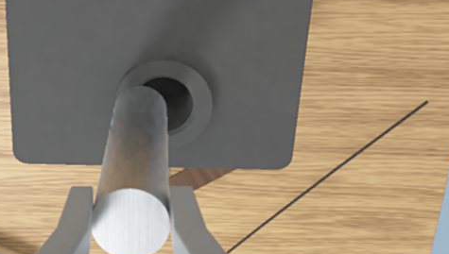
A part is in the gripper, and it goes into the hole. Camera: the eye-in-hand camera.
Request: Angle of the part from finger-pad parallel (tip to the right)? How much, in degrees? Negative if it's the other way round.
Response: 3
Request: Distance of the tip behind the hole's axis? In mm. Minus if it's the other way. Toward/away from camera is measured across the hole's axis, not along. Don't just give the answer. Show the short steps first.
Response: Tip at [140, 110], hole at [163, 106]
Gap along the axis ≈ 10.1 mm
Pushed straight in, it lands at [140, 100]
Its miss has a component of 7.5 px toward the viewer
Scale that way ≈ 2.13 px/mm
Offset = 7.5 / 2.13 = 3.5 mm
=> -3.5
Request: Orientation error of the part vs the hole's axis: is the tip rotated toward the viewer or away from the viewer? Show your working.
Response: If it were straight, the part would be seen about 26° from end-on
It's seen about 22° from end-on
Its rear end leans 26 - 22 = 4° toward the viewer, so its tip points away from the viewer
=> away
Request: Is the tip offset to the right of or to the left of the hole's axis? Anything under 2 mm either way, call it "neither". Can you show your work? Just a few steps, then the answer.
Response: Tip at [140, 110], hole at [163, 106]
Gap along the axis ≈ 10.1 mm
Pushed straight in, it lands at [140, 100]
Its miss has a component of 22.5 px to the left
Scale that way ≈ 2.35 px/mm
Offset = 22.5 / 2.35 = 9.6 mm
=> left
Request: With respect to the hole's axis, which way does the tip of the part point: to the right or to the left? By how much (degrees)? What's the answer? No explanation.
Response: 2° right
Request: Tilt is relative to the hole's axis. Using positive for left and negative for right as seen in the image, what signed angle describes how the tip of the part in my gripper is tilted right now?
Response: -2°
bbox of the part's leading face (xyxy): [114, 86, 166, 134]
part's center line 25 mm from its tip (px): [138, 136]
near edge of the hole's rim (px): [161, 78]
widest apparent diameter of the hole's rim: 60 px
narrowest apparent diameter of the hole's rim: 54 px
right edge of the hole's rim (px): [193, 104]
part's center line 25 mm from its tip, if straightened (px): [140, 141]
